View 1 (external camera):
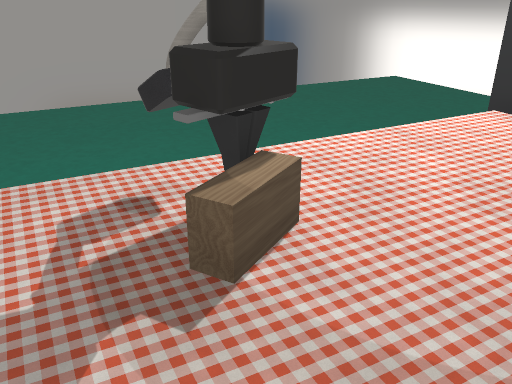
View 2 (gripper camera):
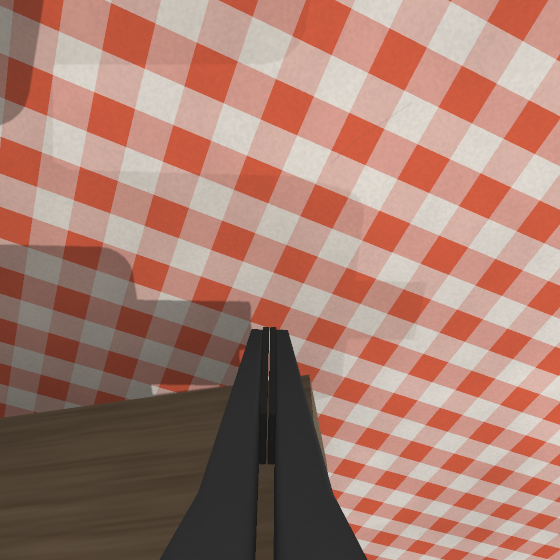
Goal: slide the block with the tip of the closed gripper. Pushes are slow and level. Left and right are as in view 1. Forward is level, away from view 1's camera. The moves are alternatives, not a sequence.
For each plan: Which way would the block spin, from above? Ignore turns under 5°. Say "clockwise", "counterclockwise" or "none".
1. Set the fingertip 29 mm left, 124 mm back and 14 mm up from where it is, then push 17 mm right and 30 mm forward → none
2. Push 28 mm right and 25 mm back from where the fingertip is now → clockwise
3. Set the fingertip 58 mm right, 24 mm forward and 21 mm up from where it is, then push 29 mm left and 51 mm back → none
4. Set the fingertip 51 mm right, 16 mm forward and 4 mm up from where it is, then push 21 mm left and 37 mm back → none
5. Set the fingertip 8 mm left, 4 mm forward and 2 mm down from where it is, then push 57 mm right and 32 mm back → clockwise
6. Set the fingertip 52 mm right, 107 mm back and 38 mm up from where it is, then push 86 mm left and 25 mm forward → clockwise
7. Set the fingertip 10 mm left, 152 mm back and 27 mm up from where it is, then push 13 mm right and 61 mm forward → none
